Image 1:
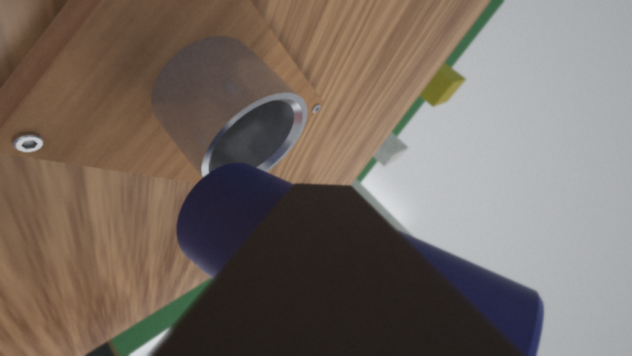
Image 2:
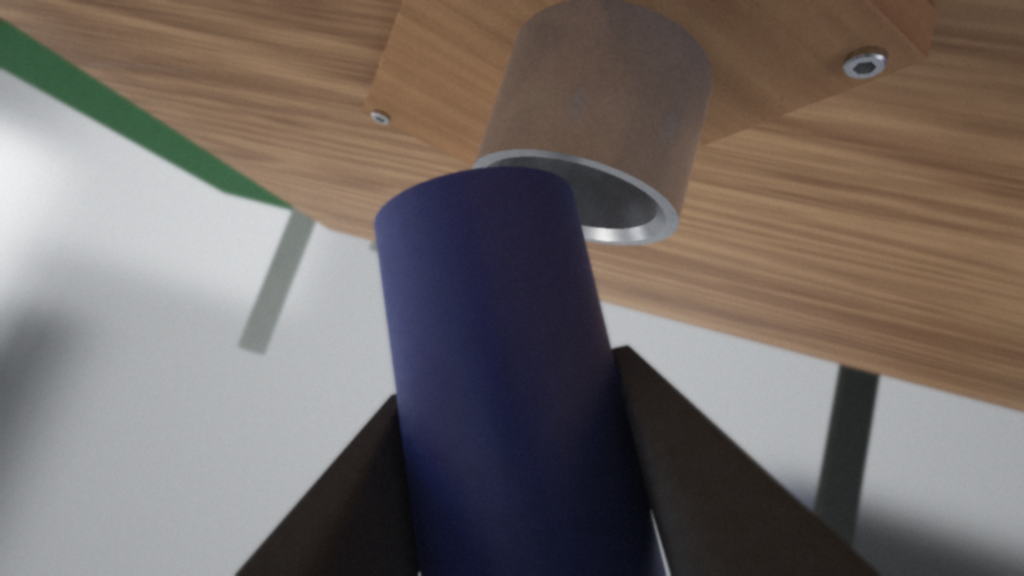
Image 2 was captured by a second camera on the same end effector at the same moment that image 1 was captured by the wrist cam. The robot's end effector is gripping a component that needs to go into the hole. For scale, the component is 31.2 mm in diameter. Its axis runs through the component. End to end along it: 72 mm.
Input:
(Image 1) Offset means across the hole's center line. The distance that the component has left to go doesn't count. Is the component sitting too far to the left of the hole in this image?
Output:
Yes

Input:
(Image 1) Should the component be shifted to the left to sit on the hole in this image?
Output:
No

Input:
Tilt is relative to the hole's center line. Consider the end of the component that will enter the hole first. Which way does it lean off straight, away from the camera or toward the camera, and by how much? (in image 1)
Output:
Away from the camera, 22.9°

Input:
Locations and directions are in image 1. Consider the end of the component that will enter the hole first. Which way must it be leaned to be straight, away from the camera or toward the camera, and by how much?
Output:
Toward the camera, 22.9°

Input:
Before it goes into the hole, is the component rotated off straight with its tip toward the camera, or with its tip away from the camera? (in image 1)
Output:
It's rotated with its tip away from the camera.

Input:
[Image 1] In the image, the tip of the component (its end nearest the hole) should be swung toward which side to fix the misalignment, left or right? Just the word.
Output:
right

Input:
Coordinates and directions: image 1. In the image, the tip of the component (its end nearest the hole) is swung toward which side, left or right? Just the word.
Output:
left
